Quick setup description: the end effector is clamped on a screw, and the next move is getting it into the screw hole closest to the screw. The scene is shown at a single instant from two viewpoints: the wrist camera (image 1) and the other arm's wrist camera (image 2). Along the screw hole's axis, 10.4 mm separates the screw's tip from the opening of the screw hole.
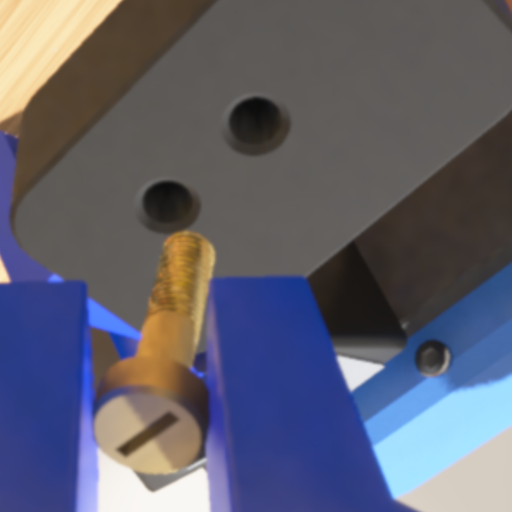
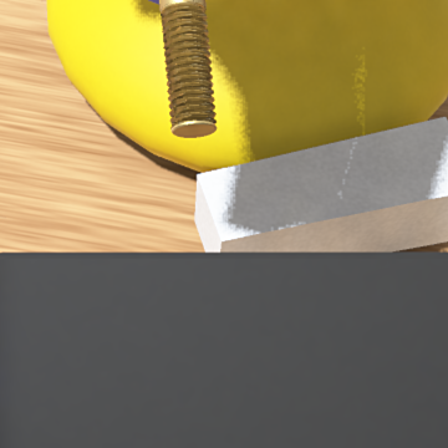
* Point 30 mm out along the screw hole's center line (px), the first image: [178, 464]
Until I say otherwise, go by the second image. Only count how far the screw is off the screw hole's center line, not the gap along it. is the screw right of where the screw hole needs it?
yes
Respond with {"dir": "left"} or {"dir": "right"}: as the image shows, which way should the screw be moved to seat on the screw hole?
{"dir": "left"}
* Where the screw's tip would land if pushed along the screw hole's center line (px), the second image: [195, 256]
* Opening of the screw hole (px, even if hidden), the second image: [159, 256]
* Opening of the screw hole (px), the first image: [167, 206]
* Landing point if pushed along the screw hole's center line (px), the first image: [184, 177]
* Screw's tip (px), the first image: [188, 252]
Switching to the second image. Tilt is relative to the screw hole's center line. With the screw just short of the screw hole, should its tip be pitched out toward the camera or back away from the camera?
Back away from the camera
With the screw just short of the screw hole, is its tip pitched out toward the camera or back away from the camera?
Out toward the camera
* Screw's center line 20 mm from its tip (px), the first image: [148, 429]
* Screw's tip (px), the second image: [194, 131]
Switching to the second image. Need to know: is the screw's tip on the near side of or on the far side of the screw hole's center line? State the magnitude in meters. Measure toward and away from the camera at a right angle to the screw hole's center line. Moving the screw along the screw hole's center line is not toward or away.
Far side, 0.001 m
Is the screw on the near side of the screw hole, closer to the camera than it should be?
No
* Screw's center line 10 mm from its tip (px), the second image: [183, 14]
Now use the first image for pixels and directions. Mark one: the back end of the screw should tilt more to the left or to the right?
right
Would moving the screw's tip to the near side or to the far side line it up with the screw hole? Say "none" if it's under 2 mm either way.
Far side
